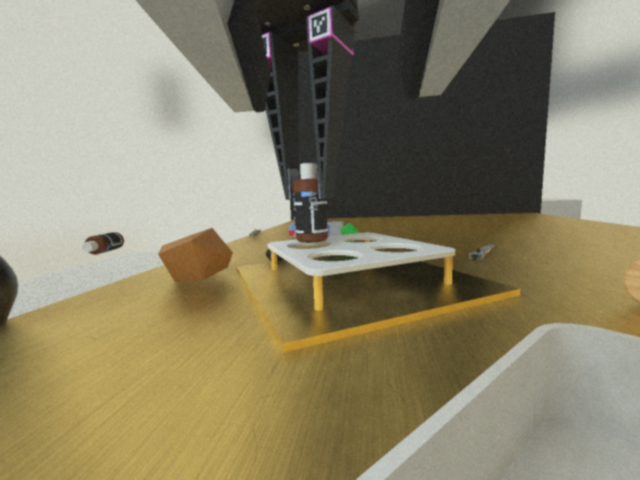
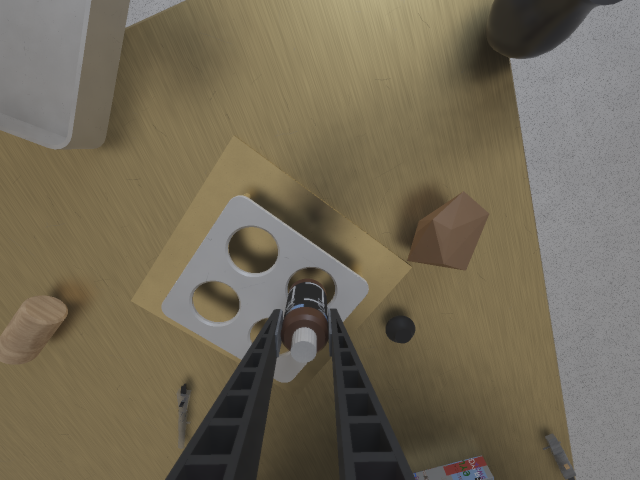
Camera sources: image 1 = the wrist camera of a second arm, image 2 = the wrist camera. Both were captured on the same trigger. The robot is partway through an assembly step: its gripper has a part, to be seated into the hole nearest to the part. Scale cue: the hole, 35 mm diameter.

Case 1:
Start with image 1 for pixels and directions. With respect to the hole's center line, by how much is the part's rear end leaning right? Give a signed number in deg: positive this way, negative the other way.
0.0
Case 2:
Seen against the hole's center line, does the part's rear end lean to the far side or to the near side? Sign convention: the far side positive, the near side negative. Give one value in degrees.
0.0
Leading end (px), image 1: (312, 240)
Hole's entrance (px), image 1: (308, 244)
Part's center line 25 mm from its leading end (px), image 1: (310, 210)
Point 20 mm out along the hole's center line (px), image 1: (307, 221)
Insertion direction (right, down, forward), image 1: [0.04, 0.99, 0.15]
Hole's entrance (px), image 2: (311, 291)
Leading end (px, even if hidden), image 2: (307, 294)
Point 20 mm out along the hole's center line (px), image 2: (310, 305)
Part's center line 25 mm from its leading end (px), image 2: (306, 313)
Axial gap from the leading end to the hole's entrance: 4 mm
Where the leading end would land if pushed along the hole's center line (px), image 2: (307, 292)
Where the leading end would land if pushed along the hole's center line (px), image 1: (312, 244)
